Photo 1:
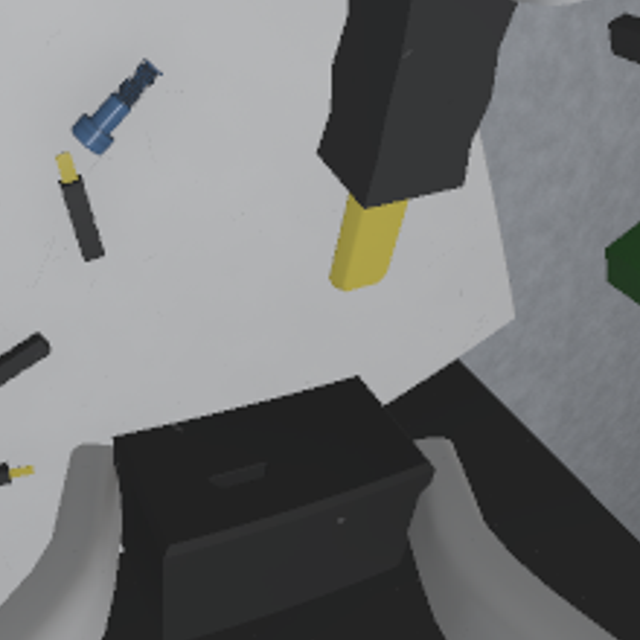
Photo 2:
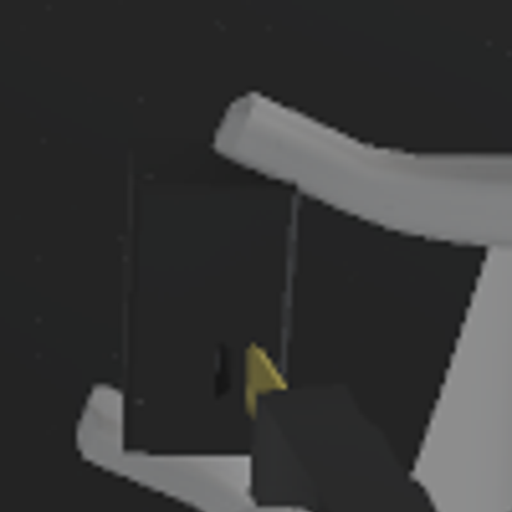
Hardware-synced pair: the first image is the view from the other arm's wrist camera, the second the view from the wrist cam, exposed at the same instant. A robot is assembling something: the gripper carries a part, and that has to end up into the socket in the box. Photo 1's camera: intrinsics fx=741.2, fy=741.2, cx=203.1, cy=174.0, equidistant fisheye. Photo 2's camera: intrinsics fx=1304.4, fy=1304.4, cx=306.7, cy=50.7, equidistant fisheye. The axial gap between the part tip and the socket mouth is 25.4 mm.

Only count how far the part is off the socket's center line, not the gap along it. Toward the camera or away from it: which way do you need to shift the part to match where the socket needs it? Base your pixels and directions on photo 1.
Toward

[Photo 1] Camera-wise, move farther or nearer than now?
Nearer

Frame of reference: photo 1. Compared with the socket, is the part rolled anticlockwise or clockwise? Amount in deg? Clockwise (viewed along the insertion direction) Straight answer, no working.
Anticlockwise, 1 deg

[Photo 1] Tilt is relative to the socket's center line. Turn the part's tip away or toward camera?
toward

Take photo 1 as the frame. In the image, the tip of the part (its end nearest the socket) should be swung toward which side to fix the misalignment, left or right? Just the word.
right
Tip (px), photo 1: (359, 283)
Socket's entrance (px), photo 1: (240, 476)
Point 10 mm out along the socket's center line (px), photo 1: (247, 416)
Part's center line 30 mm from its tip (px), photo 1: (428, 11)
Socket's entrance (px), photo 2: (224, 371)
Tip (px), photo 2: (253, 372)
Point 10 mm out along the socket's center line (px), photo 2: (231, 406)
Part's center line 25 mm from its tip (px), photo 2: (335, 501)
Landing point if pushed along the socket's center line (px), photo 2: (230, 285)
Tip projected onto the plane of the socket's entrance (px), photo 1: (325, 452)

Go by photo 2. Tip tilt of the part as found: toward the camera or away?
As found, the tip is tilted 5° toward the camera.

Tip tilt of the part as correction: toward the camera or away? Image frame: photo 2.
As correction, the tip should be tilted 5° away from the camera.
